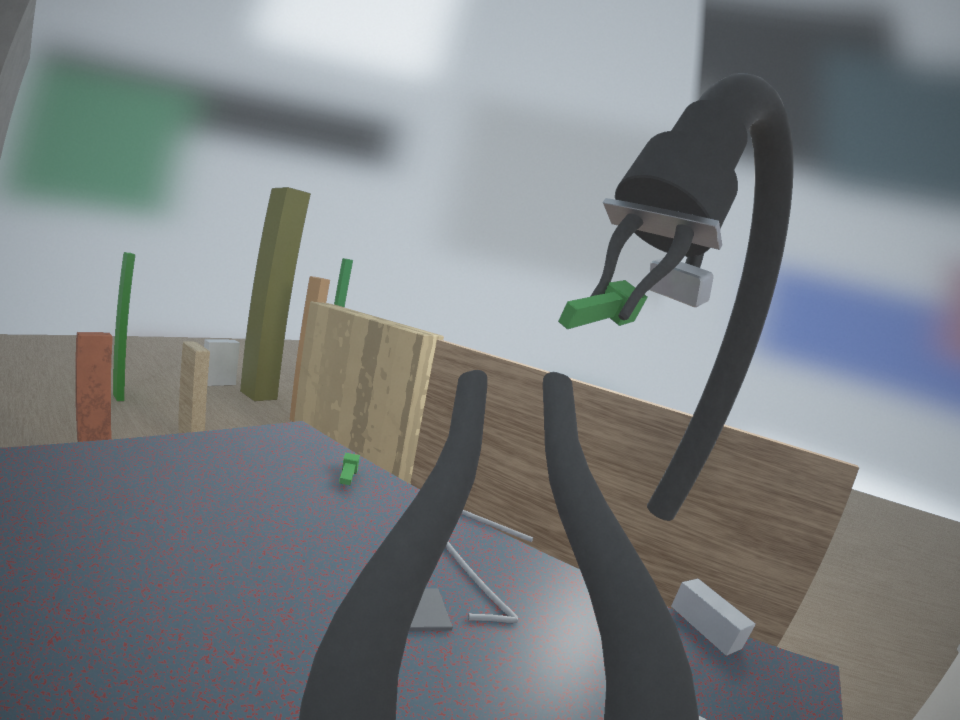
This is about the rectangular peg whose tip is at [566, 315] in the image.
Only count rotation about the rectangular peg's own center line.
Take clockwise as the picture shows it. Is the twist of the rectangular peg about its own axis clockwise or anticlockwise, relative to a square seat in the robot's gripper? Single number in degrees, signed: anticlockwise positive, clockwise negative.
-19

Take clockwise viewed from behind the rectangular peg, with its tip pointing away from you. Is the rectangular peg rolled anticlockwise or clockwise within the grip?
Anticlockwise

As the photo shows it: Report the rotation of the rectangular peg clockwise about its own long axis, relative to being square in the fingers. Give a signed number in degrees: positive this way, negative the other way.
+19

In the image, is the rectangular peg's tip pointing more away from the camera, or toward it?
Toward
